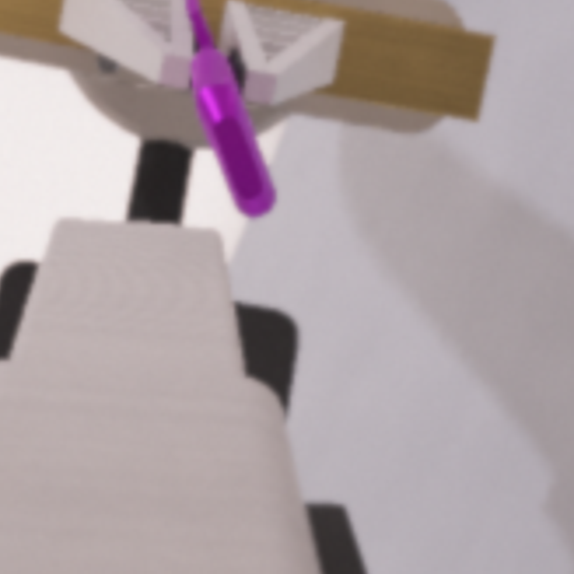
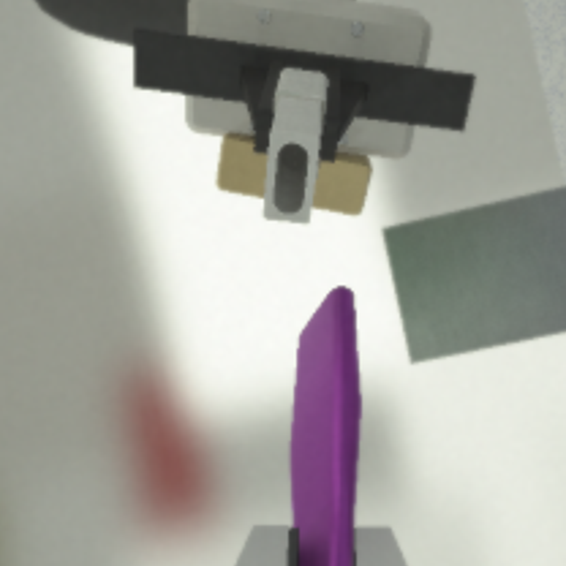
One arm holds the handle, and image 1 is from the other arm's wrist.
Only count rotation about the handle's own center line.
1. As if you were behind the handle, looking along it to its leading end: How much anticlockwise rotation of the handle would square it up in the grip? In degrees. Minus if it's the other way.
+32
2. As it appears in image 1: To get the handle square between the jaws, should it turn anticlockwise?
No
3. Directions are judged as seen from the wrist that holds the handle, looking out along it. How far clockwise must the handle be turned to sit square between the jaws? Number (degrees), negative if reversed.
-32
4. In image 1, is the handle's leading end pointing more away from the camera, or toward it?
Toward
